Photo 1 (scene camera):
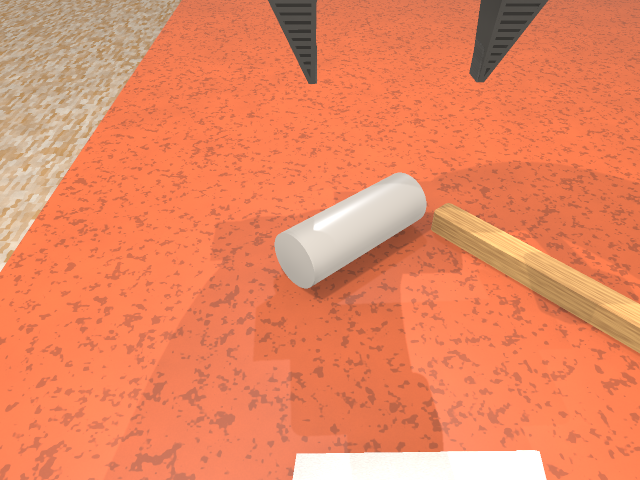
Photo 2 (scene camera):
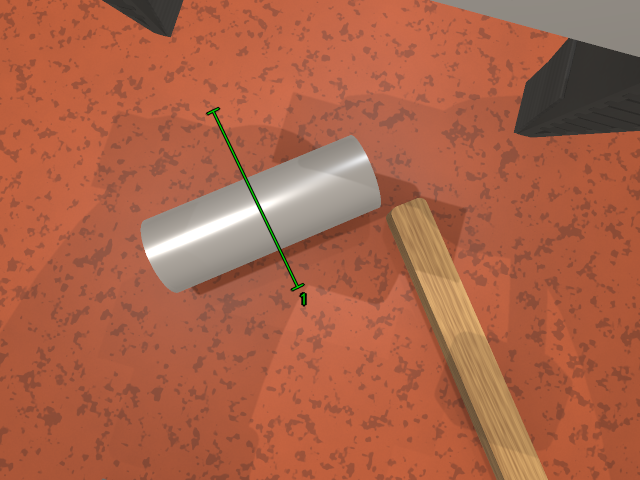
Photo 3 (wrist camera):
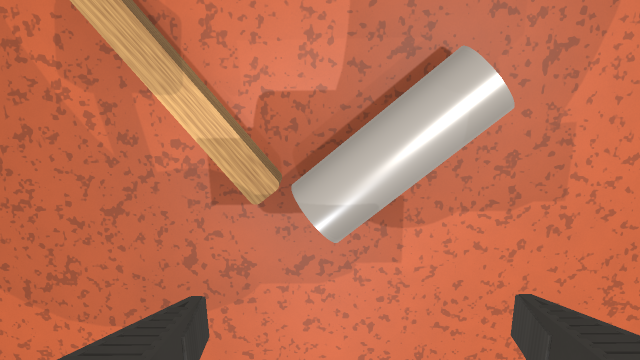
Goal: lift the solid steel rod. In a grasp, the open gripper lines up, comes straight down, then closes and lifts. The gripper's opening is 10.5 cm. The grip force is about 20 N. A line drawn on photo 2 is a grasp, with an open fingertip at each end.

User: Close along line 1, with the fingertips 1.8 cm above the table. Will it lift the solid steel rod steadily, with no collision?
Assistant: Yes
